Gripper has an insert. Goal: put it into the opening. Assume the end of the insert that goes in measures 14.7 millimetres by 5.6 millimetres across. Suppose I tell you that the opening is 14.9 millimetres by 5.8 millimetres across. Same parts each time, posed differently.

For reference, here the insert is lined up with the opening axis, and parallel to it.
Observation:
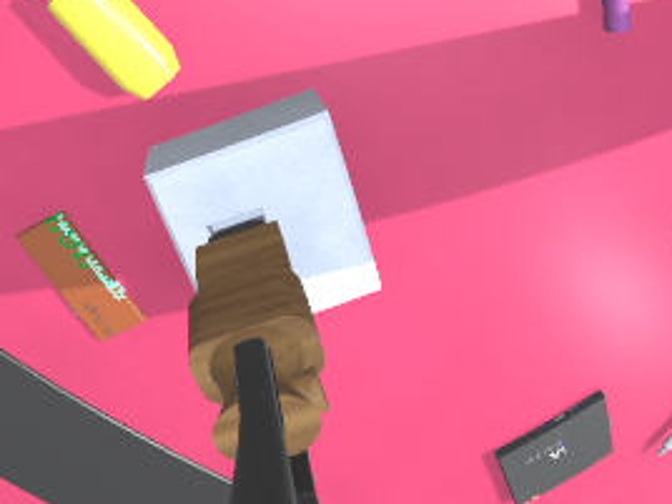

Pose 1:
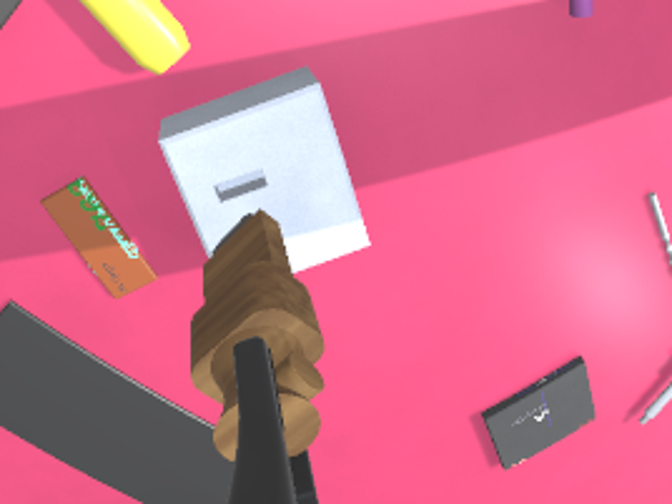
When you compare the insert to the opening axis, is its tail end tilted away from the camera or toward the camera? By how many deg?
0°

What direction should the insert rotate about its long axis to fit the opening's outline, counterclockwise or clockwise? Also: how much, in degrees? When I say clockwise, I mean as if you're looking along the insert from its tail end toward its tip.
29° clockwise

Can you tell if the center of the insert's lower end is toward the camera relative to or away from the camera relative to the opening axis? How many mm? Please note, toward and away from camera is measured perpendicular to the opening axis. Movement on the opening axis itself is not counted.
0.3 mm away

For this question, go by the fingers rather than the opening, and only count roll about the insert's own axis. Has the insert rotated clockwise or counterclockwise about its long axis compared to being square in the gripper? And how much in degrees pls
29° counterclockwise

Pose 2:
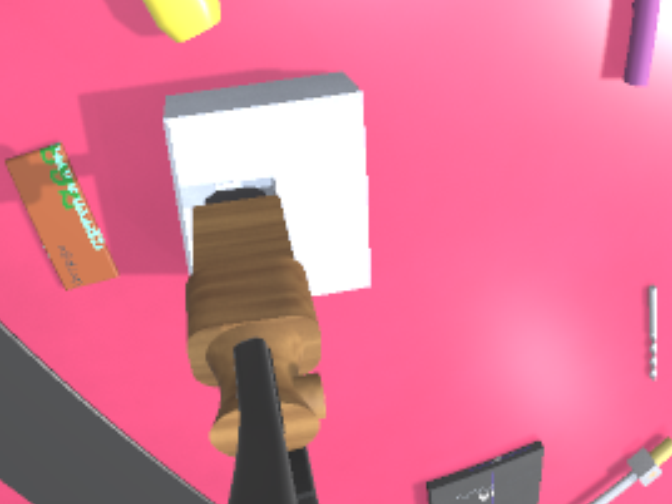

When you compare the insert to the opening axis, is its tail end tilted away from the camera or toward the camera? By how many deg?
9° away

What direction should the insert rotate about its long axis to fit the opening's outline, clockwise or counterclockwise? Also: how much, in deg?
1° clockwise

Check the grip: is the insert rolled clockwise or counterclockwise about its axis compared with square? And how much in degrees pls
12° clockwise

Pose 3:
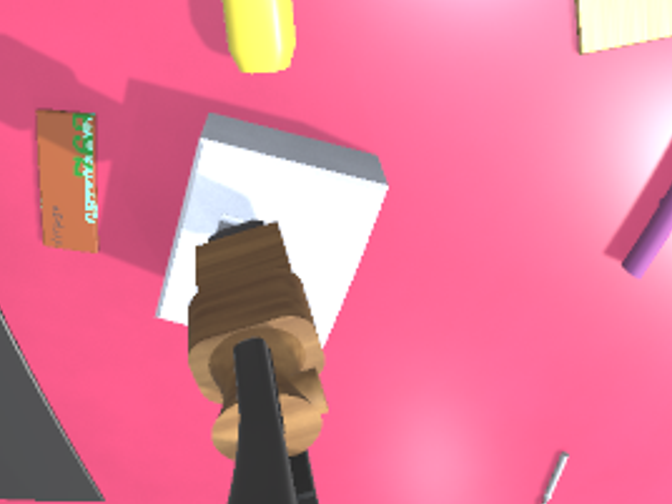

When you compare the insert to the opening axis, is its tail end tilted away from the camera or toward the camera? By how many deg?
1° toward

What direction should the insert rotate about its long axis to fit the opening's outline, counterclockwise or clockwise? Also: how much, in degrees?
32° clockwise

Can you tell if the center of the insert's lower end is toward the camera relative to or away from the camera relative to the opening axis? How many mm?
0.4 mm toward

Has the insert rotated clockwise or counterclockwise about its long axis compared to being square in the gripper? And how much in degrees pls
2° clockwise

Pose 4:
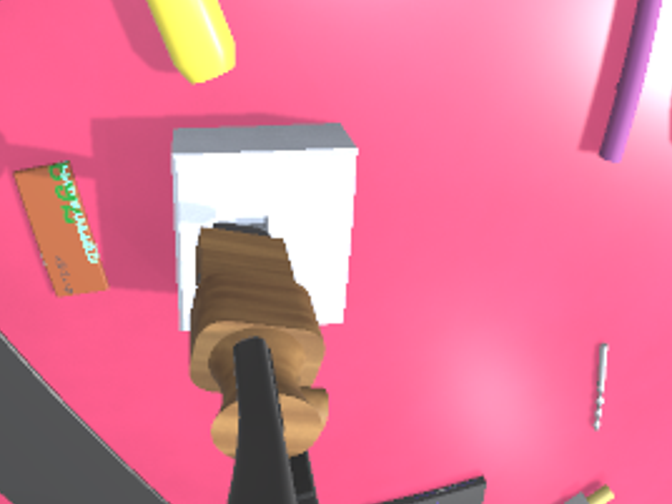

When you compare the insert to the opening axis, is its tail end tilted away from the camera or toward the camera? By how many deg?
0°

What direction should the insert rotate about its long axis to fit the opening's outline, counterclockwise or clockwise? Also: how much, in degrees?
12° counterclockwise

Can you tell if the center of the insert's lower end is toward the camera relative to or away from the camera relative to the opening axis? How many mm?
3.8 mm toward

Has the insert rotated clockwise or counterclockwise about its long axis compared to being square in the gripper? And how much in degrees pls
32° clockwise

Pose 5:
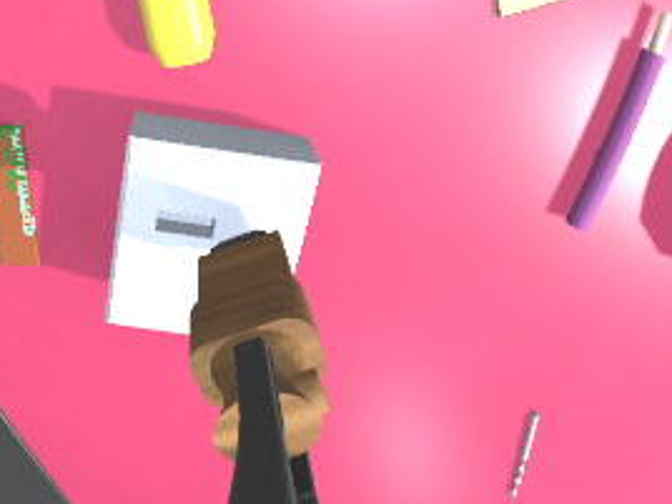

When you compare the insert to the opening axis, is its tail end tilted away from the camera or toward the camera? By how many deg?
2° toward

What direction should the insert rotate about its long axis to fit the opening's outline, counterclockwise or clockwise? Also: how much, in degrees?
30° clockwise

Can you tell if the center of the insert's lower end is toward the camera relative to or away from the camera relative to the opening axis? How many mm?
5.0 mm away

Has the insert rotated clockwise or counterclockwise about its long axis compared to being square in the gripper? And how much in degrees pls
0°

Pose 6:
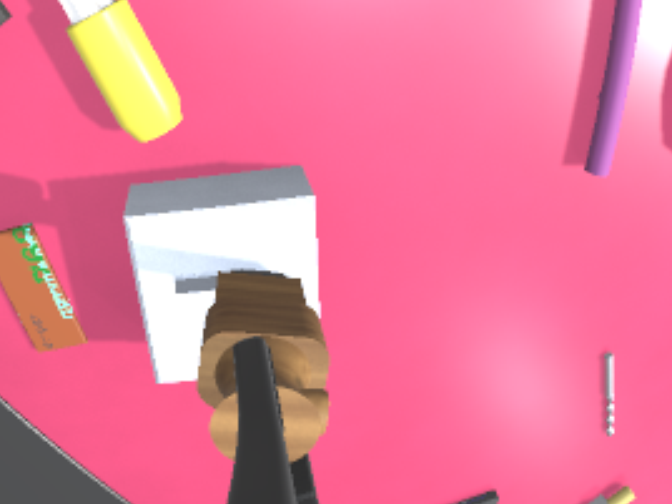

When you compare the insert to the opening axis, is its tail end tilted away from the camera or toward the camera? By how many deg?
12° toward

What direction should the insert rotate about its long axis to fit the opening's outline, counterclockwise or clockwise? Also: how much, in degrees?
12° counterclockwise

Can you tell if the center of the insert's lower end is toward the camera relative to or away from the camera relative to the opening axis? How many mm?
0.8 mm toward

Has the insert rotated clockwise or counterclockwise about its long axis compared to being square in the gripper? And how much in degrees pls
25° clockwise

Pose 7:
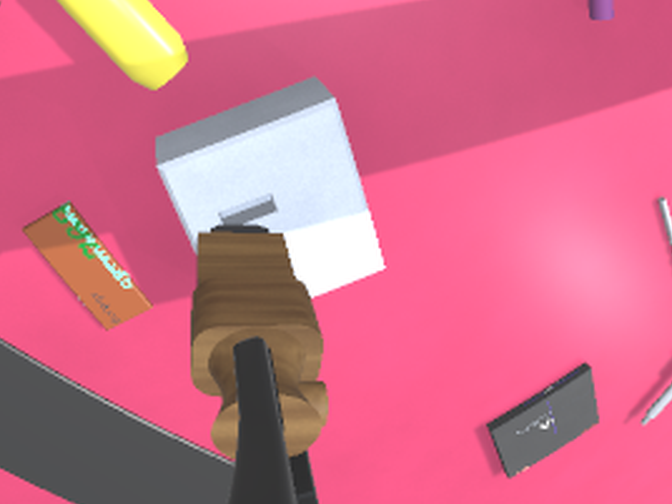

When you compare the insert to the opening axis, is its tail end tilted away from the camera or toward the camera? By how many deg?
2° toward

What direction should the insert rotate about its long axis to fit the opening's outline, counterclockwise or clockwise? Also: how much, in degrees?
22° counterclockwise

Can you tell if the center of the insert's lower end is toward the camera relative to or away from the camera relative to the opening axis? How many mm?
0.2 mm away

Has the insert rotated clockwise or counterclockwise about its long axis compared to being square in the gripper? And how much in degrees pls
22° clockwise
